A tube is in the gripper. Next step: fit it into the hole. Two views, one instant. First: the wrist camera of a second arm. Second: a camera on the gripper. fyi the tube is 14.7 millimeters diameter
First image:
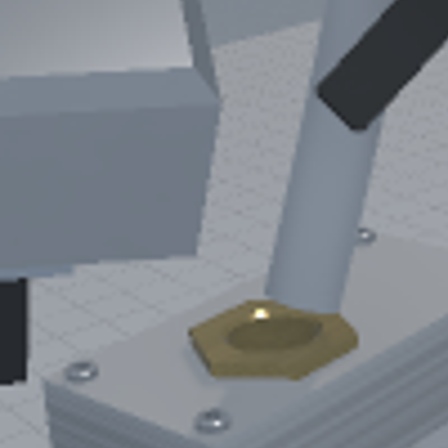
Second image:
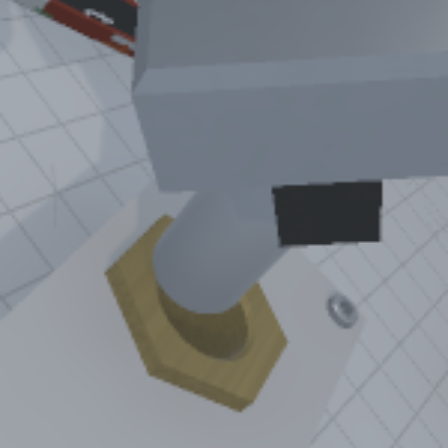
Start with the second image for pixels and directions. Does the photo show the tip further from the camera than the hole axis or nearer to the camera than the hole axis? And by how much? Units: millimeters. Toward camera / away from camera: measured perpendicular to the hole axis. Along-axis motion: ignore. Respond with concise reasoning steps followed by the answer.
The second image: tip at (200, 267), hole at (207, 304)
The first image: tip at (301, 300), hole at (271, 330)
Let g be the gap along the axis, d the offset away from the second image's camera, and s the offset downward in the second image
s ≈ -4.8 mm
In the second image it looks 2.6 mm out along the axis: 0.8 g + 0.6 d + 0.01 s = 2.6
In the first image it looks 5.2 mm out along the axis: 0.91 g - 0.25 d + 0.32 s = 5.2
Solving: g = 6.3 mm, d = -4.0 mm
Answer: 4.0 mm nearer

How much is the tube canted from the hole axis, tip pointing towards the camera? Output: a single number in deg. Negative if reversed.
-18

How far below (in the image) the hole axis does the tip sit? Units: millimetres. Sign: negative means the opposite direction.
-4.8
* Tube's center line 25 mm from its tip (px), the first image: (331, 170)
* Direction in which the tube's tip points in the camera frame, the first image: [-0.17, 0.96, 0.21]
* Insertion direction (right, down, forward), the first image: [0.15, 0.94, 0.29]
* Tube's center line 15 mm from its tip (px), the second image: (243, 217)
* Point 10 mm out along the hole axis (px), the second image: (249, 268)
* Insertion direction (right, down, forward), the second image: [-0.68, 0.60, 0.43]
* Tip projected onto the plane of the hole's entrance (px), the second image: (174, 290)
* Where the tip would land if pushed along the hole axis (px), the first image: (304, 330)
